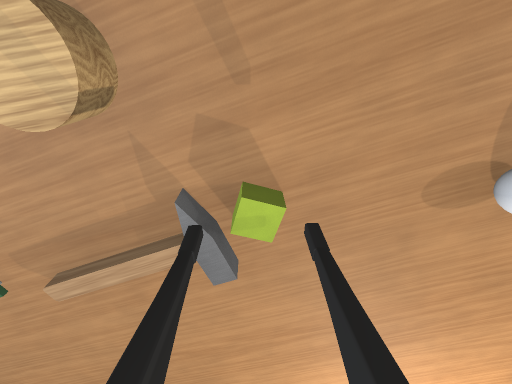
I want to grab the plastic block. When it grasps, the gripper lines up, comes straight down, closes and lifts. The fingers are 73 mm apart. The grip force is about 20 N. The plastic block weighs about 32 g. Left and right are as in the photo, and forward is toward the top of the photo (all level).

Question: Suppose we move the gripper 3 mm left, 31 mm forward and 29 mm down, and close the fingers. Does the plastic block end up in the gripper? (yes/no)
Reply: no
